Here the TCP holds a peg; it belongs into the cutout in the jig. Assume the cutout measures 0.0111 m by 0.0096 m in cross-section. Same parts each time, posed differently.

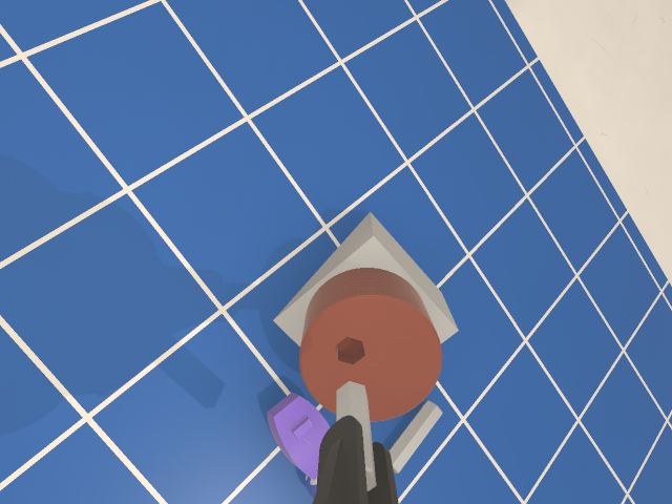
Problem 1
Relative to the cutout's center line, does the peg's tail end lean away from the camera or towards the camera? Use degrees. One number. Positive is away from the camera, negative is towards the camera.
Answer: 0
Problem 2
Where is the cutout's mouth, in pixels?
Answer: (350, 350)
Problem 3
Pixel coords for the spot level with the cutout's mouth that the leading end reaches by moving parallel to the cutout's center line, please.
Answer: (350, 350)
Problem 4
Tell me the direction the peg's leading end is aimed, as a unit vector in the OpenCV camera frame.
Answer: [0.00, -0.29, 0.96]

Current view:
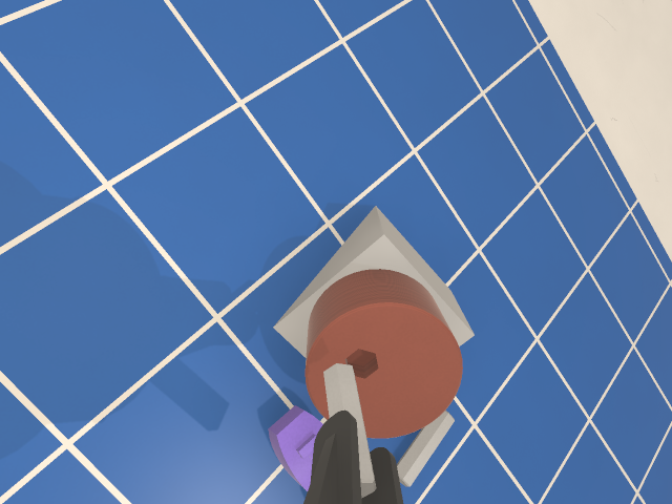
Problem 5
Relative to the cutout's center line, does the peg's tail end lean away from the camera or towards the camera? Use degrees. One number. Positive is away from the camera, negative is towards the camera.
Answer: 18
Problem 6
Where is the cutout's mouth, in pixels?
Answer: (361, 363)
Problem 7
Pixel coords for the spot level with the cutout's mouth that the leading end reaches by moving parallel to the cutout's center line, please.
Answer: (337, 351)
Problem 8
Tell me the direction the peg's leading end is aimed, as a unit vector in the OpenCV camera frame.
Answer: [-0.13, -0.59, 0.79]

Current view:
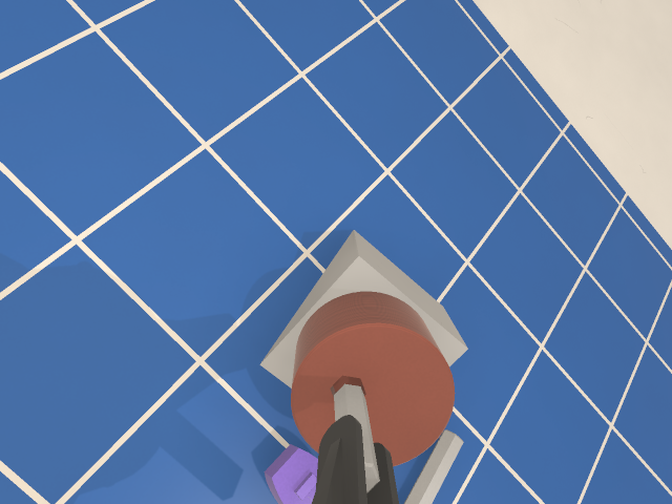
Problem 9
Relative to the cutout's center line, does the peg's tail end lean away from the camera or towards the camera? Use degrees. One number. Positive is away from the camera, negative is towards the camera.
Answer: 0
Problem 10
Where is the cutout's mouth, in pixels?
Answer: (348, 391)
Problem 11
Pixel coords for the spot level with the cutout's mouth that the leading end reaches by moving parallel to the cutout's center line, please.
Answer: (349, 391)
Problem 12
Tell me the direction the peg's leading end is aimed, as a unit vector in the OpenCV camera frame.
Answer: [-0.04, -0.24, 0.97]

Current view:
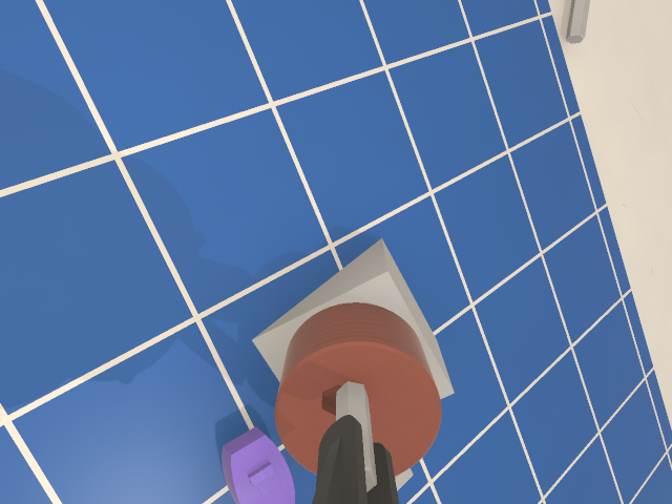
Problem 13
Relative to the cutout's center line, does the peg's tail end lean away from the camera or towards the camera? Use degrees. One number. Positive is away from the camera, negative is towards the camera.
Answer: 0
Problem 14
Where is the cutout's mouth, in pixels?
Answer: (338, 400)
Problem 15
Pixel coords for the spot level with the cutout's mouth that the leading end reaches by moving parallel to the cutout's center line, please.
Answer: (352, 393)
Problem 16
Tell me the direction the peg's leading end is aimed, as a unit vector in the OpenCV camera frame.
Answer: [0.00, -0.29, 0.96]

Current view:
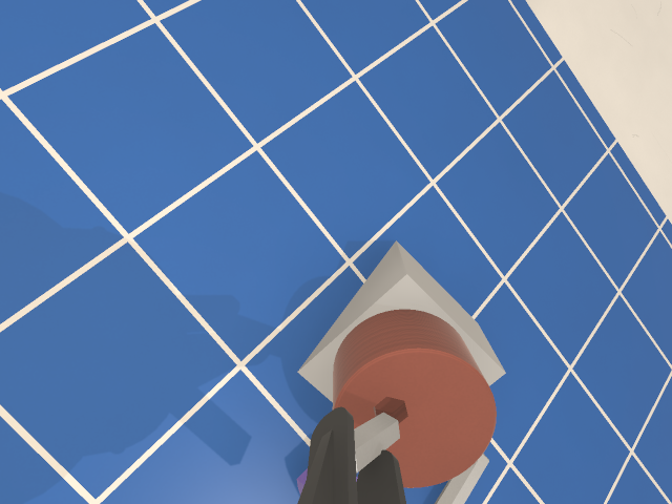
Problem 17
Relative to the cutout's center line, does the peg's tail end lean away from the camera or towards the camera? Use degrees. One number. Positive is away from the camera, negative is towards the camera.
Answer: -28
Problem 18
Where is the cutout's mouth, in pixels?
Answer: (390, 412)
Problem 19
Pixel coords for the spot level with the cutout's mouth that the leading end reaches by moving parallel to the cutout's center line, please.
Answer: (384, 417)
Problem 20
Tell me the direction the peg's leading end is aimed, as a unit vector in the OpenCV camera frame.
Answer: [0.42, 0.13, 0.90]

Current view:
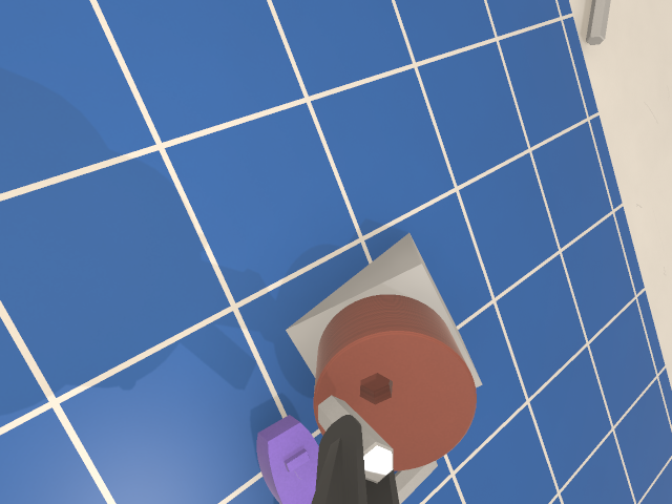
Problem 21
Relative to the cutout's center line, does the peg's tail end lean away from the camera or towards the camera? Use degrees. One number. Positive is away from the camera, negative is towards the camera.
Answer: -14
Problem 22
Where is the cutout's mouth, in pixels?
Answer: (376, 388)
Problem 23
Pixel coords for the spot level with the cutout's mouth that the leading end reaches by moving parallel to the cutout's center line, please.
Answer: (331, 399)
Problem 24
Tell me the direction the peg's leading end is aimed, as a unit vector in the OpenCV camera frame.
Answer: [-0.32, -0.02, 0.95]

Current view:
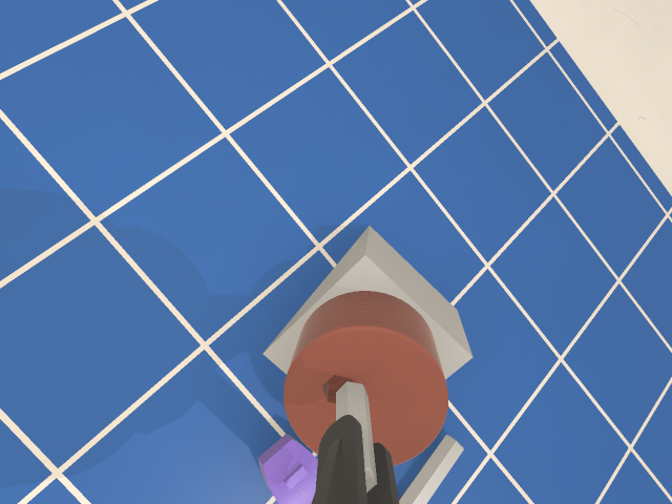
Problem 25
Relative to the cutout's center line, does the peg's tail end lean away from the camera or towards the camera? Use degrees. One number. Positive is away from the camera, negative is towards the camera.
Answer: 0
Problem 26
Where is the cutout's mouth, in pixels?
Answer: (339, 390)
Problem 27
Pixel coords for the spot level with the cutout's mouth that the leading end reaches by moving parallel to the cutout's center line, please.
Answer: (352, 387)
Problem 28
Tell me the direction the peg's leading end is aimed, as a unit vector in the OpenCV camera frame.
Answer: [0.00, -0.29, 0.96]

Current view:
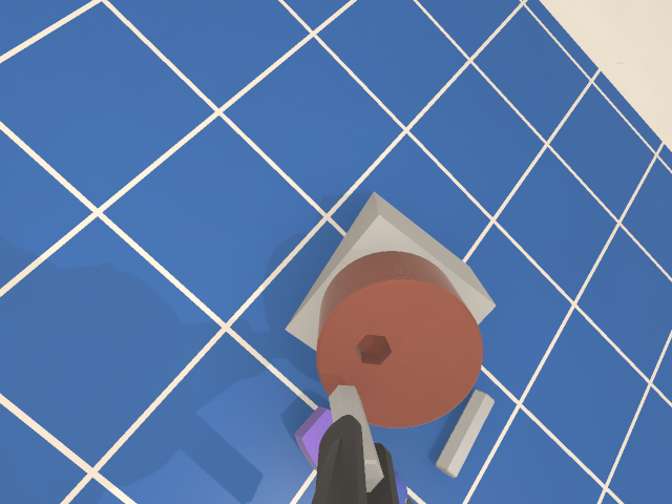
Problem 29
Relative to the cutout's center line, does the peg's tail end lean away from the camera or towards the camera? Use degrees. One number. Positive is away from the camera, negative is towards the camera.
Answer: -3
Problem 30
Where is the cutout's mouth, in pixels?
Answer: (373, 349)
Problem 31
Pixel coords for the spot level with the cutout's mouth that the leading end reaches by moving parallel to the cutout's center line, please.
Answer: (344, 386)
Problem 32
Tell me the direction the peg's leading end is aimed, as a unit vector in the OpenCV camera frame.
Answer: [-0.11, -0.22, 0.97]
